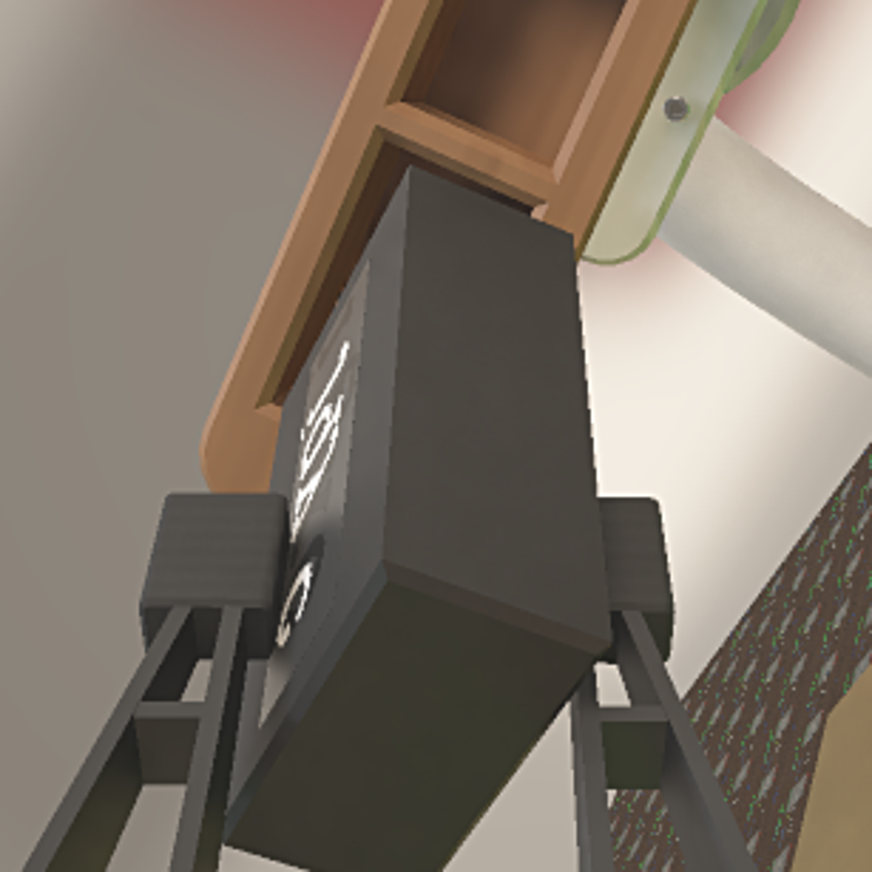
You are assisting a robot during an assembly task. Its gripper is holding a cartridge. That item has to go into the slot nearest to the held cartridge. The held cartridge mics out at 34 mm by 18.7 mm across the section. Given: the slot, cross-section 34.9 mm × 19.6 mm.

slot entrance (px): x=398, y=308
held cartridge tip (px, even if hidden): x=423, y=318
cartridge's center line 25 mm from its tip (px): x=415, y=464
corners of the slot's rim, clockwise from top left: x=382, y=139, x=533, y=208, x=415, y=472, x=268, y=405
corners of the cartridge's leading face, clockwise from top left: x=414, y=170, x=561, y=233, x=430, y=450, x=293, y=398
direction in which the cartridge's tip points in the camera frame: [0.00, -0.55, 0.83]
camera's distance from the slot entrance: 19.4 cm

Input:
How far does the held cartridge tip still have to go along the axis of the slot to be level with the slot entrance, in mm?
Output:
Can't tell exactly from nearly end-on: roughly 0 to 20 mm. A look from the side would help.
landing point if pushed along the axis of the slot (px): x=441, y=300
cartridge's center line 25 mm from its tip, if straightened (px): x=389, y=351

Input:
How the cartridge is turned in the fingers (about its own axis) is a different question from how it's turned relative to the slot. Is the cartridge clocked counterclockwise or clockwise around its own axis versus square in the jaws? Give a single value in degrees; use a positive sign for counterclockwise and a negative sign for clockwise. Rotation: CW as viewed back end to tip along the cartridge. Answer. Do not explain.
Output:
-25.3

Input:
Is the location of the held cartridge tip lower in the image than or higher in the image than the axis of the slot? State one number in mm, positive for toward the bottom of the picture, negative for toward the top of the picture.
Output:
-1

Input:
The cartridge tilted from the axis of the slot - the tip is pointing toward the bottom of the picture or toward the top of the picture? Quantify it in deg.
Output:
26.6° up

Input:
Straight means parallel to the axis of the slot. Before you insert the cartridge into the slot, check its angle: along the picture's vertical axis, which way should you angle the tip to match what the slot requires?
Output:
Down

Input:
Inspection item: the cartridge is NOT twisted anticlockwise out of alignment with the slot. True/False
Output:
True

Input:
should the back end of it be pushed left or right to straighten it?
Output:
left

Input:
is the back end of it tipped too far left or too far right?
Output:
right
